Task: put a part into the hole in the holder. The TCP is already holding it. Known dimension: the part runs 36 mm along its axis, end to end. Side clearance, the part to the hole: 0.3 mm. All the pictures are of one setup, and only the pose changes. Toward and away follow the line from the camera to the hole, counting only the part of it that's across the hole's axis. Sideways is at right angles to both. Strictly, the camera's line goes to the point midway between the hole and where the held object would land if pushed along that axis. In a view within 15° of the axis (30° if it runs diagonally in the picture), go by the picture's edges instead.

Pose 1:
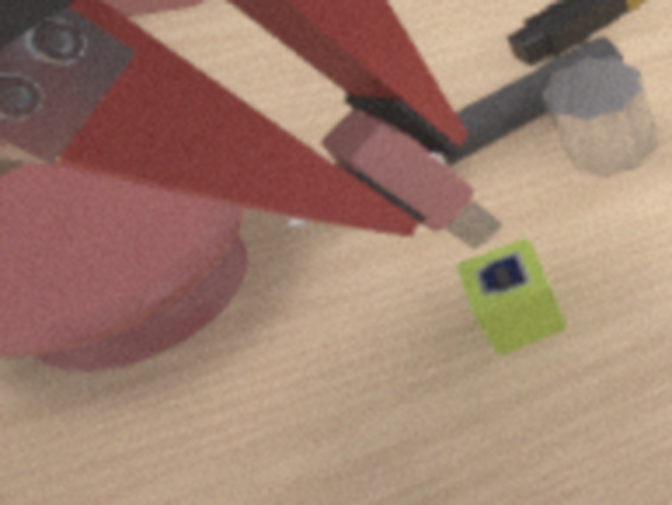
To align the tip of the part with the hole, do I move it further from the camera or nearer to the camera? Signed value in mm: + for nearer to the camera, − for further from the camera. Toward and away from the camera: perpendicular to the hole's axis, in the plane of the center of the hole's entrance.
1.8
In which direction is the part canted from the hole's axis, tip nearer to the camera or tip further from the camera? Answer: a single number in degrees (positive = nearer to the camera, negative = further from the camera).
-3
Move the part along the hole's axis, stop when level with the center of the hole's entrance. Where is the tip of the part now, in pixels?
(499, 269)

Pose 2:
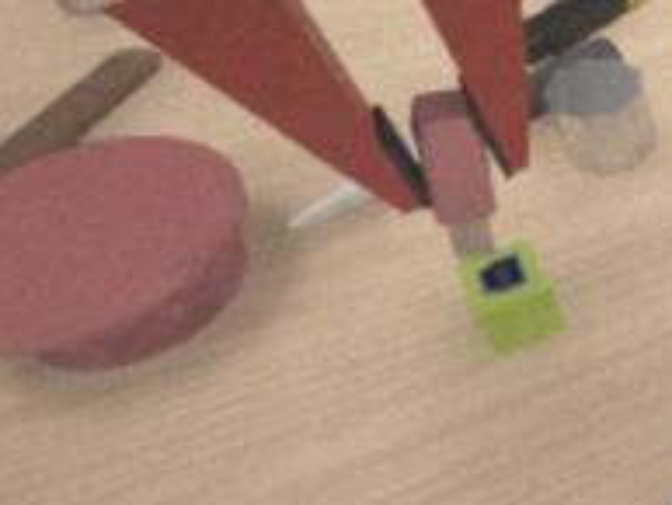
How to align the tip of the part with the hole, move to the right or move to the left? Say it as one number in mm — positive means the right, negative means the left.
2.3
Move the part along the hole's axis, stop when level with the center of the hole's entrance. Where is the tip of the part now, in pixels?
(490, 279)

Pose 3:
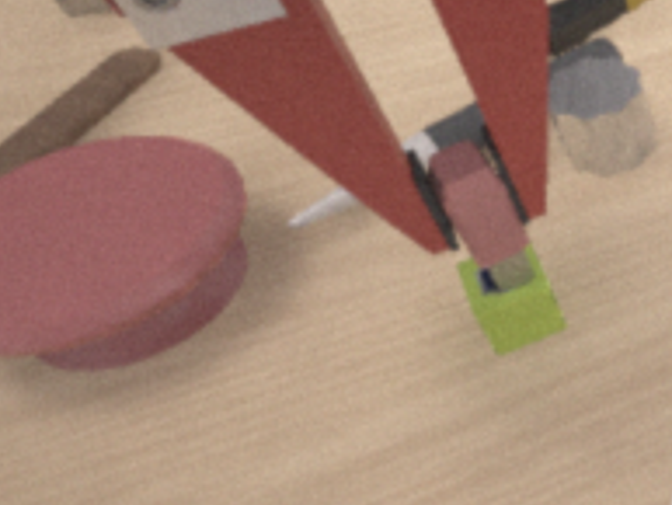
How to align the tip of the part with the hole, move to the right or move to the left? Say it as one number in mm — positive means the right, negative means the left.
-2.0
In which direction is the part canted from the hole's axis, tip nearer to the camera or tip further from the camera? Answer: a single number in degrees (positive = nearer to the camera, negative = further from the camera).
-4
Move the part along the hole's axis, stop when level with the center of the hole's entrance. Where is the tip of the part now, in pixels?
(513, 274)

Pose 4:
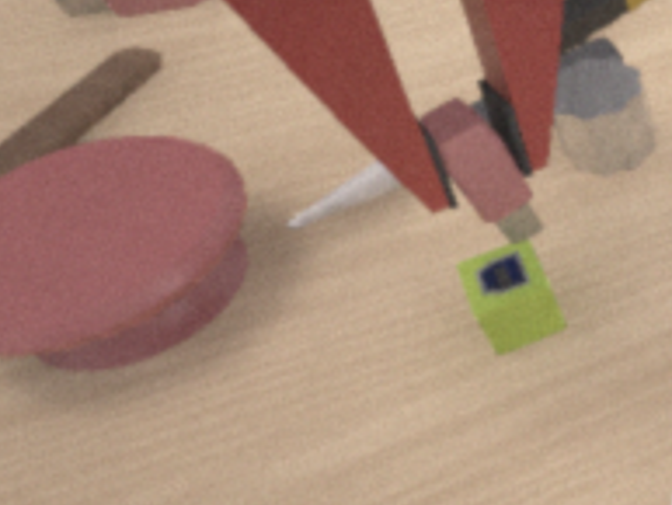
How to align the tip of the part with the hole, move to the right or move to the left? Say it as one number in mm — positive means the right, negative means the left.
-7.4
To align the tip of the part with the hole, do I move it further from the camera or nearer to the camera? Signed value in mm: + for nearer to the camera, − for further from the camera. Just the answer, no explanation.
4.4
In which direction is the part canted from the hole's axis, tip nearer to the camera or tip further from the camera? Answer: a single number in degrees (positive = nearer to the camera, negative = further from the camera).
-6
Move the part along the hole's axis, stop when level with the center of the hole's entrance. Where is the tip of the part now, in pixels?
(530, 247)

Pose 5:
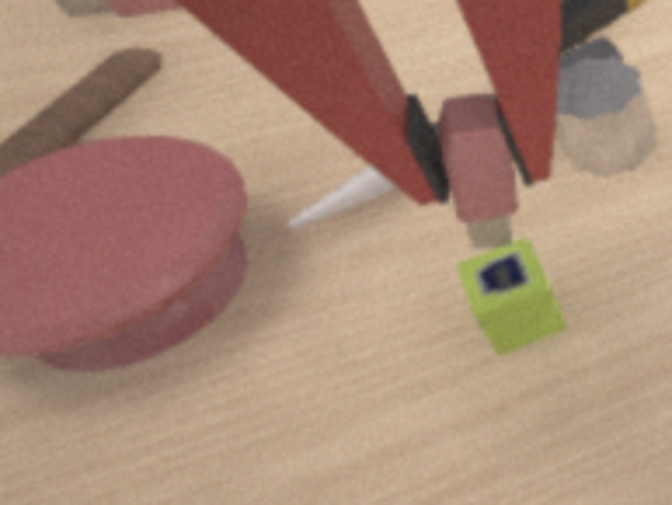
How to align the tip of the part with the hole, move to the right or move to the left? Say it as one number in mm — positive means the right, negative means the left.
-1.4
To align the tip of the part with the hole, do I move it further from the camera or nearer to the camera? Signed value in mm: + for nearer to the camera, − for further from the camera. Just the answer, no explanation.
0.4
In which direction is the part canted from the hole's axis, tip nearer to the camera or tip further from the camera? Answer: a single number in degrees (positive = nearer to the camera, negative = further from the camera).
-10
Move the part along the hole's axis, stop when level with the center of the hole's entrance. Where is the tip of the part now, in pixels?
(507, 270)

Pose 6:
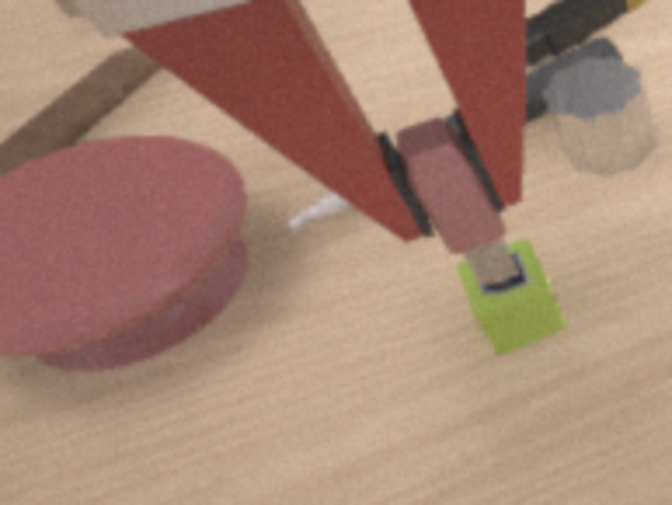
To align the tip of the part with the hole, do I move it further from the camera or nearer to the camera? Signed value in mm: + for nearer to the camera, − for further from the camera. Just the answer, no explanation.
-4.8
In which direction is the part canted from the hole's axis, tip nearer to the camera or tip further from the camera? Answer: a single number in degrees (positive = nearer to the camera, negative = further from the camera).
3
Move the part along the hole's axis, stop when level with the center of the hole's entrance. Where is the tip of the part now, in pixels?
(507, 290)

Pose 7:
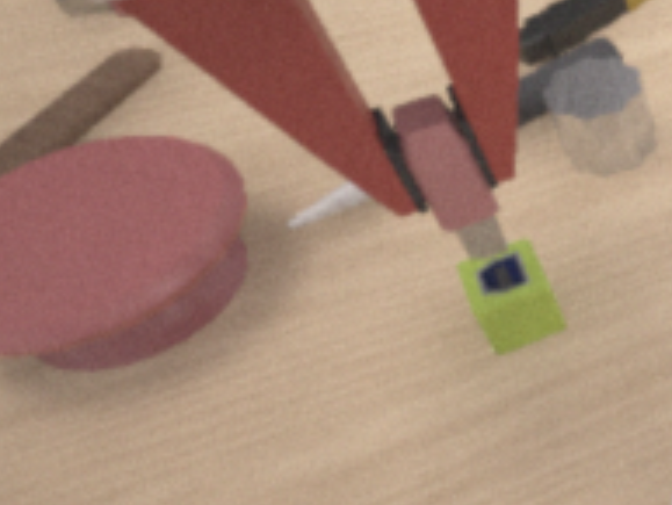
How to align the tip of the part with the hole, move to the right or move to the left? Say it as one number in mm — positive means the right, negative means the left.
0.0
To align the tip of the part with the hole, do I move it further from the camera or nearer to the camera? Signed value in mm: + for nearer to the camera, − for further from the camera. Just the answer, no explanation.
0.0
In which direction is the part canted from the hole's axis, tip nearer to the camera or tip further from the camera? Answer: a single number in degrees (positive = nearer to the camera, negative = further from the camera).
0
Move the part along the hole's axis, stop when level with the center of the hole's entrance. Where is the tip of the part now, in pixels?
(501, 275)

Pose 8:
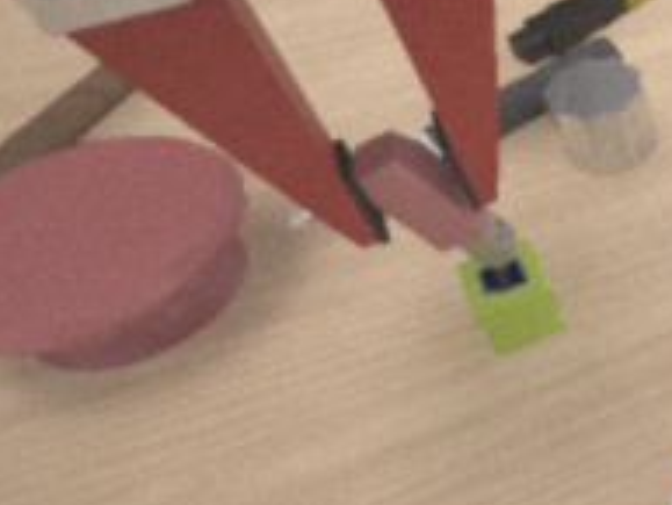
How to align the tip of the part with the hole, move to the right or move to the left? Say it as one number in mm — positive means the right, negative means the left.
-2.1
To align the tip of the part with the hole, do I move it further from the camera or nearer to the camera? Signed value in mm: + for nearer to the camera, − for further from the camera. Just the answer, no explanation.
0.7
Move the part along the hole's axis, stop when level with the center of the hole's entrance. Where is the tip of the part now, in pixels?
(510, 268)
